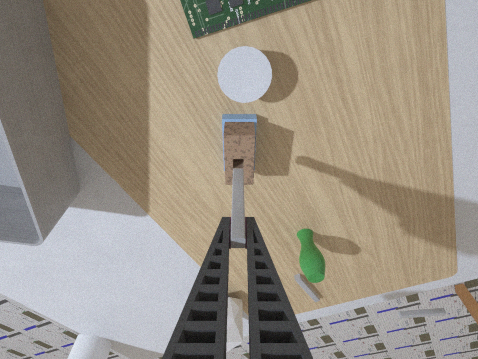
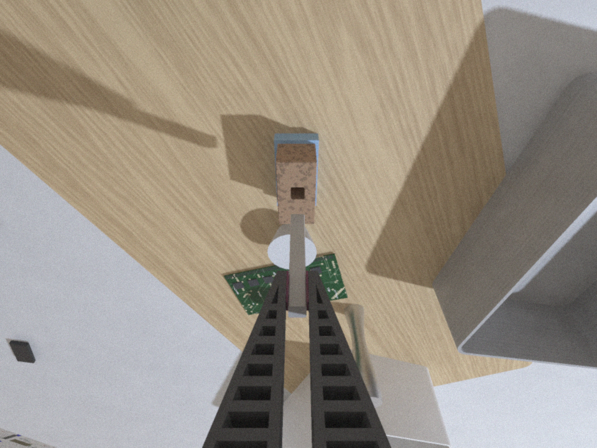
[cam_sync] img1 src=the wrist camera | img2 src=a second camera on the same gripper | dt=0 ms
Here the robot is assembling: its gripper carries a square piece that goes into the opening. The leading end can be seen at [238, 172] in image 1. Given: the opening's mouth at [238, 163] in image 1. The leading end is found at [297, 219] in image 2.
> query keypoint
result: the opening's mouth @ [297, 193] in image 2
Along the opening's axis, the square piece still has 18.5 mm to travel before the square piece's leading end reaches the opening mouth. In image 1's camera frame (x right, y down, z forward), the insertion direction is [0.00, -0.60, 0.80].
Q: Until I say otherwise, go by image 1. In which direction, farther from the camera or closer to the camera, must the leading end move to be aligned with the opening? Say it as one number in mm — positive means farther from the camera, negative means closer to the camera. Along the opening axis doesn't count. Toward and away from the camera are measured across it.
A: 5
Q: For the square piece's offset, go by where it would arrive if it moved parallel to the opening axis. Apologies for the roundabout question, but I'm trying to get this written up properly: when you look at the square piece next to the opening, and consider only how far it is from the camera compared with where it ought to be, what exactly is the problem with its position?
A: It's too close to the camera
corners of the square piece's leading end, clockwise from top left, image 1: [232, 168], [243, 168], [243, 177], [232, 177]
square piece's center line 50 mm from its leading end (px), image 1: [238, 226]
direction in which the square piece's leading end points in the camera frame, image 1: [0.00, -0.60, 0.80]
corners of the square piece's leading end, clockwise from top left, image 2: [290, 214], [304, 214], [304, 224], [290, 224]
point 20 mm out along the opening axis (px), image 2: [297, 214]
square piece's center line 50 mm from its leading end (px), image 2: [297, 290]
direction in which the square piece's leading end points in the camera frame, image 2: [0.00, -0.64, 0.77]
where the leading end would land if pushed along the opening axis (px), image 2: [297, 200]
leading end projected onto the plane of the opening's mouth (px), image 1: [238, 158]
